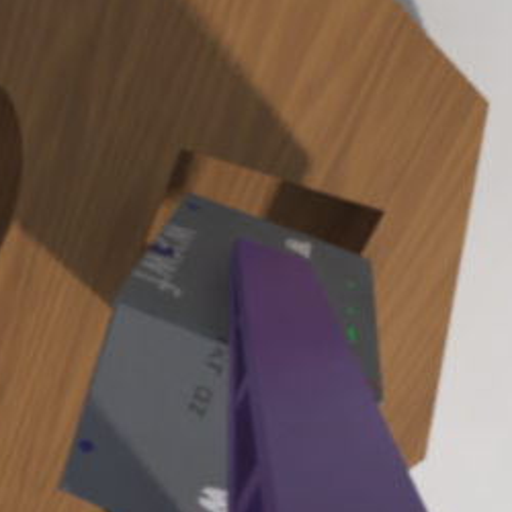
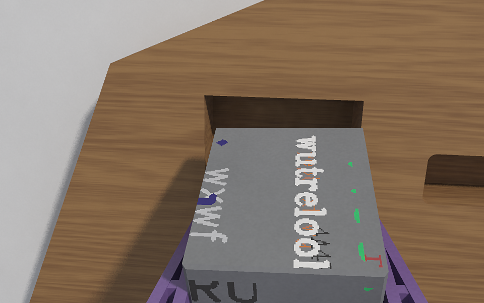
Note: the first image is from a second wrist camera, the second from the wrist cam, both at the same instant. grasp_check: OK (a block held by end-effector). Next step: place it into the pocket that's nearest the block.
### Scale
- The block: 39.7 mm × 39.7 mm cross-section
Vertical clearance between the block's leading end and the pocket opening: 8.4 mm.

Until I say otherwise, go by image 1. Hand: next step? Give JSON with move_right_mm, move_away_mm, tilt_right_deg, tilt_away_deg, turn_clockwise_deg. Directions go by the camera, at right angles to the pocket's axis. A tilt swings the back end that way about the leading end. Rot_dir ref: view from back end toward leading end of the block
{"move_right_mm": 1.4, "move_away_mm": -2.3, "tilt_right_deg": 14, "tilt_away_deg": 11, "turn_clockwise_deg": 3}
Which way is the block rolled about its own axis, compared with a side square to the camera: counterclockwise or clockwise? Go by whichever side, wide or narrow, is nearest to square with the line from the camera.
Clockwise
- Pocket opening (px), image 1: (244, 272)
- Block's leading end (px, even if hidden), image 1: (246, 302)
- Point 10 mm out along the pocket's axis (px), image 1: (251, 296)
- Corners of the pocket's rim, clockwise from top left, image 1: (181, 148), (385, 211), (296, 373), (113, 328)
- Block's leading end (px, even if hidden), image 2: (288, 182)
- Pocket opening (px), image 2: (279, 172)
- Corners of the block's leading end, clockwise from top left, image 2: (219, 128), (359, 129), (349, 229), (229, 226)
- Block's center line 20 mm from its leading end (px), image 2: (286, 230)
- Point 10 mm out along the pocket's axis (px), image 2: (279, 184)
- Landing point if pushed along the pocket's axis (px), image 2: (288, 172)
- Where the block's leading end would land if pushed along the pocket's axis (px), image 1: (240, 281)
